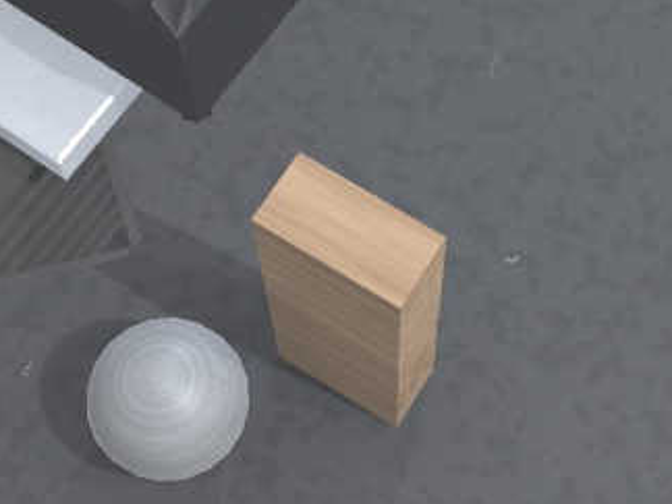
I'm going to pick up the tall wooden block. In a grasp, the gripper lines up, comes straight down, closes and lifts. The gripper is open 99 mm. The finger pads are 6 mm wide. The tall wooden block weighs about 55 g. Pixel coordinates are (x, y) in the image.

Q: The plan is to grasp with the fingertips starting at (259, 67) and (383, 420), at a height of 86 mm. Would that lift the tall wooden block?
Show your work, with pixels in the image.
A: Way in: clear.
The fingers overlap it by 25 mm from their tips.
They meet a corner or a slope.
That's too steep for friction to hold.
Answer: No
